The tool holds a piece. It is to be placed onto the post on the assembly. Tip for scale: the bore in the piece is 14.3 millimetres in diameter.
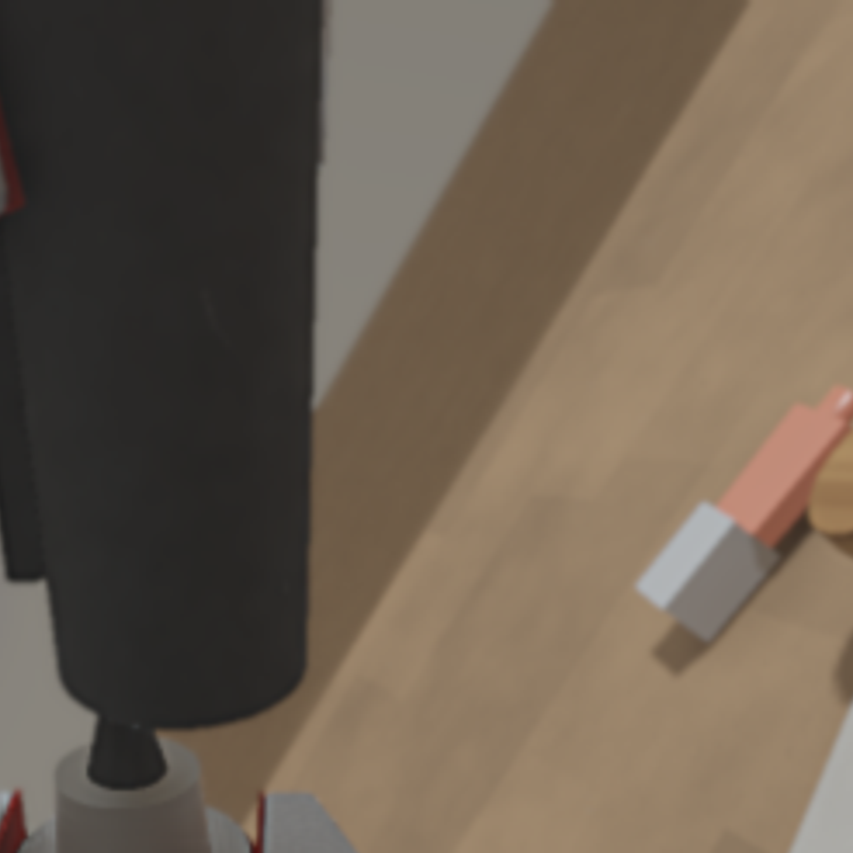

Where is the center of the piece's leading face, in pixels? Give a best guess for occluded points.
[183, 665]
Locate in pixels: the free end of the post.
[122, 708]
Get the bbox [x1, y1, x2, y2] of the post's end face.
[97, 697, 147, 720]
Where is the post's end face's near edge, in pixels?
[122, 720]
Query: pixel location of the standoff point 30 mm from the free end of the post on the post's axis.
[86, 275]
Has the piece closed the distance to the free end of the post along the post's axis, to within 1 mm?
No
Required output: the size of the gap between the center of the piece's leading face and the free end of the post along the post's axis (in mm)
6.5
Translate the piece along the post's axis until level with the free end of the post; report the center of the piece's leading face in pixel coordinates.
[187, 747]
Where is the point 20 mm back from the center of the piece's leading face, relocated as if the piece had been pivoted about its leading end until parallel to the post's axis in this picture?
[168, 357]
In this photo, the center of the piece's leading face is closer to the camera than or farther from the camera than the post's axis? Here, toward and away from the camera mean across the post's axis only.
Closer
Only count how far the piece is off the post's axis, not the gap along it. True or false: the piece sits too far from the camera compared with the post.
False
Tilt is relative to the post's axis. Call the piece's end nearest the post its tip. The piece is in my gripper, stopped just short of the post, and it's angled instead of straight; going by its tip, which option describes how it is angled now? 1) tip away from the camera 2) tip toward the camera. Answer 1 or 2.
1
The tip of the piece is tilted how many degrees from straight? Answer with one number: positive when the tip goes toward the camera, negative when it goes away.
-4.7°
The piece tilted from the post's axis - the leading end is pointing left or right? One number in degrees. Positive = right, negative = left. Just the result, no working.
0.4
